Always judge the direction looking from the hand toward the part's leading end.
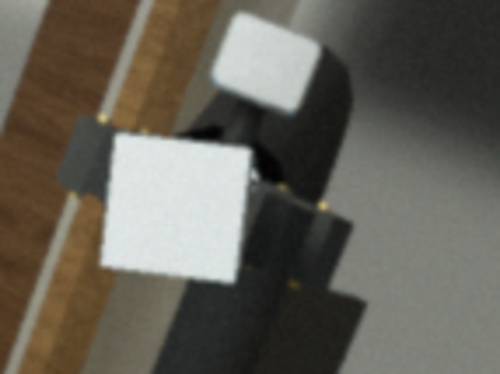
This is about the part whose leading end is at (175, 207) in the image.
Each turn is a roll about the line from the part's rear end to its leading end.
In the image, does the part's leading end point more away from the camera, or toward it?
toward
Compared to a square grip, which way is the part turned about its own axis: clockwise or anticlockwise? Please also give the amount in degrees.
clockwise, 15°
